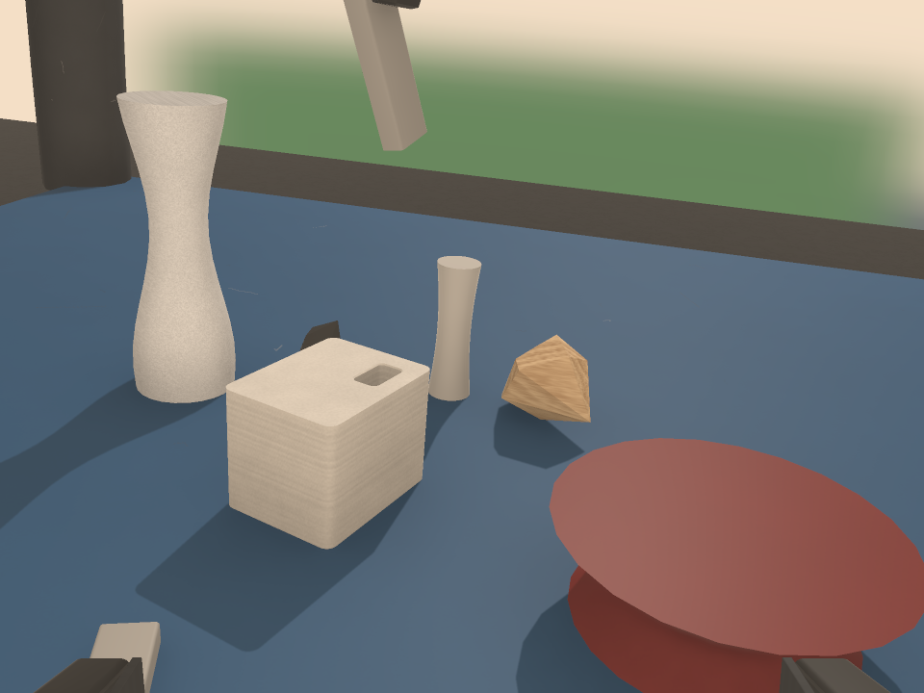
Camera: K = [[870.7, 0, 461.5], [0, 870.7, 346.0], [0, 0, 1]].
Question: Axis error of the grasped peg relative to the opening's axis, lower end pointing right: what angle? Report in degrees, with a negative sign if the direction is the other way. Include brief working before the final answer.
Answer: Lower end at (405, 140)
30 mm back along its center line: (377, 30)
If it were straight, that would be at (411, 25)
The difference has a component of 33.4 px left
At about 3.85 px/mm, that's 33.4 / 3.85 = 8.7 mm
Its top leans asin(8.7 / 30) = 17° that way, so its lower end points right
So: 17
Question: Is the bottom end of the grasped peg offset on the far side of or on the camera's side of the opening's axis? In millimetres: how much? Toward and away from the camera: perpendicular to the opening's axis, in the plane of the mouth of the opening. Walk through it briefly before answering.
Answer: Lower end at (405, 140), opening at (377, 374)
Gap along the axis ≈ 72.8 mm
Pushed straight in, it lands at (392, 379)
Its miss has a component of 4.5 px towards the camera
Scale that way ≈ 1.35 px/mm
Offset = 4.5 / 1.35 = 3.3 mm
So: 3.3 mm to the camera's side
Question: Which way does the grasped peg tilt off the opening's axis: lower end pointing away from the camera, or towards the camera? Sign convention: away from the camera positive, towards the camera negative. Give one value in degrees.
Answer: 9
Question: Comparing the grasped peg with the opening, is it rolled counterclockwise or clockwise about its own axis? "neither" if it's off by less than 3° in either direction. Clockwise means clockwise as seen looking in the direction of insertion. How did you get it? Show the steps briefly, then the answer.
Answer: Across its lower end, its midline runs from (395, 140) to (415, 140)
Matched to the opening, that would run from (395, 140) to (415, 140)
So it's rolled about 0°
So: neither
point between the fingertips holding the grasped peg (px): (368, 1)
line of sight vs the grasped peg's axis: 72°
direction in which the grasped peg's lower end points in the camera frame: [0.20, 0.82, 0.53]
